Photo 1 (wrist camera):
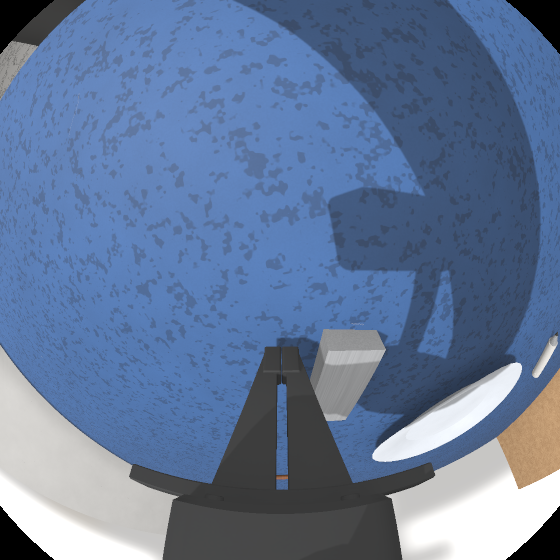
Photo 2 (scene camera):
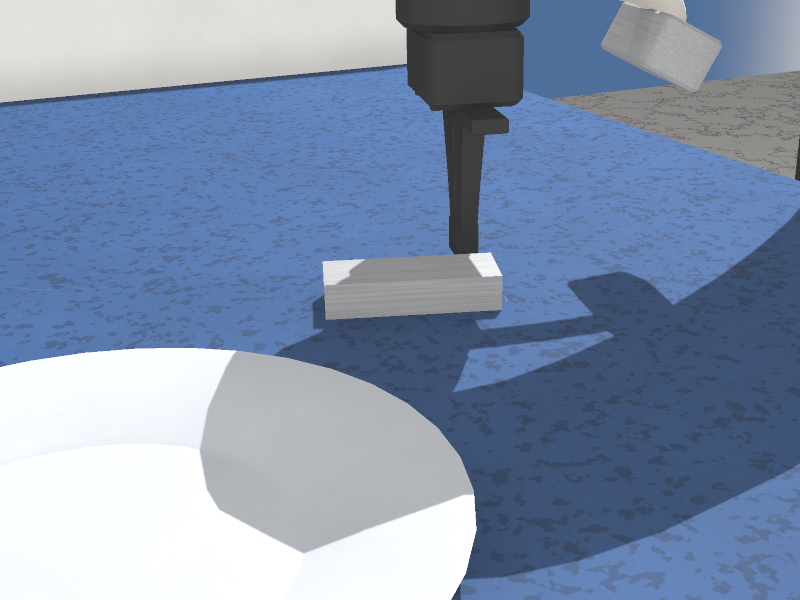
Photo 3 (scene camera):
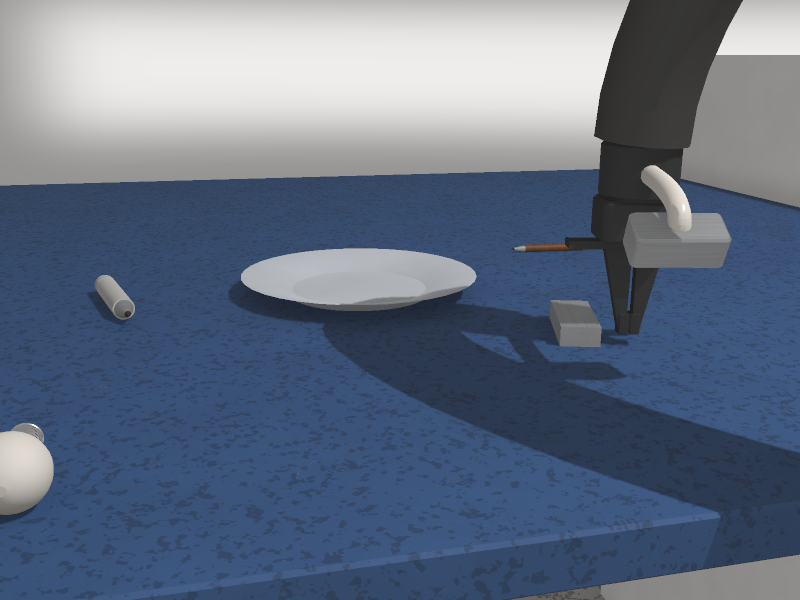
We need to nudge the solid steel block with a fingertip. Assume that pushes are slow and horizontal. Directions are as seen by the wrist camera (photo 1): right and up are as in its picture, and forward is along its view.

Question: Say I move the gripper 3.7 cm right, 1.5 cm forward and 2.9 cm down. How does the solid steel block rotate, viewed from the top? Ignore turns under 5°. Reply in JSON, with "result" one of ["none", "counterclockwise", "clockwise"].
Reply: {"result": "clockwise"}
